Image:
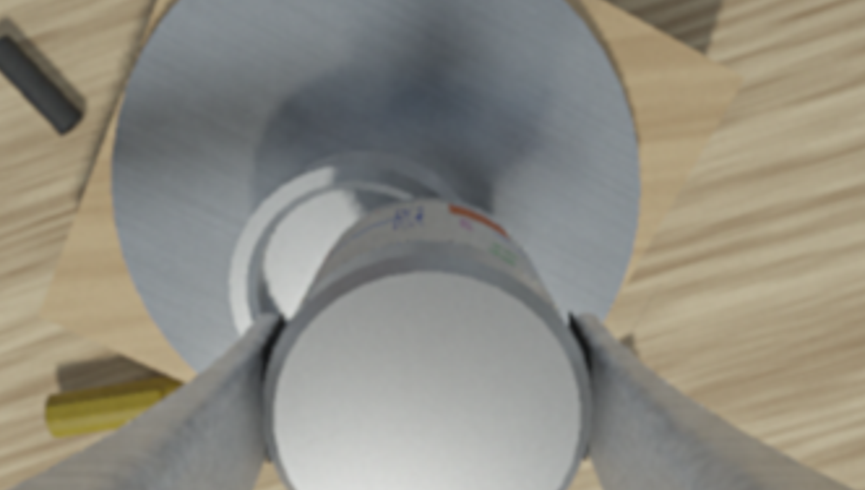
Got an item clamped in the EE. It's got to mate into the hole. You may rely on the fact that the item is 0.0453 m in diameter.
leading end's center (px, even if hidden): [427, 310]
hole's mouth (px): [358, 294]
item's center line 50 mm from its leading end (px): [427, 396]
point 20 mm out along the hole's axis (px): [350, 320]
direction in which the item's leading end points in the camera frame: [-0.02, -0.27, 0.96]
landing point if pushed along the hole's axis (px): [428, 281]
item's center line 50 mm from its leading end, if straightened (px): [422, 406]
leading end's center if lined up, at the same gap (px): [348, 324]
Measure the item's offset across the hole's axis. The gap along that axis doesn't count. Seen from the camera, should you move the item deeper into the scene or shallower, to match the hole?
Deeper
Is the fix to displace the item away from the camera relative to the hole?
Yes
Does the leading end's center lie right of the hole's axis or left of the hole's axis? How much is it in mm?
right, 14.8 mm
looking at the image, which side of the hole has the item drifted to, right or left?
right
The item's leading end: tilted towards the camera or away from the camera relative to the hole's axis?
away
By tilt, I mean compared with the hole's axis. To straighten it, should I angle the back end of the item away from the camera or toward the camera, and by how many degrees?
Away from the camera, 2 degrees
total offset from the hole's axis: 15.9 mm
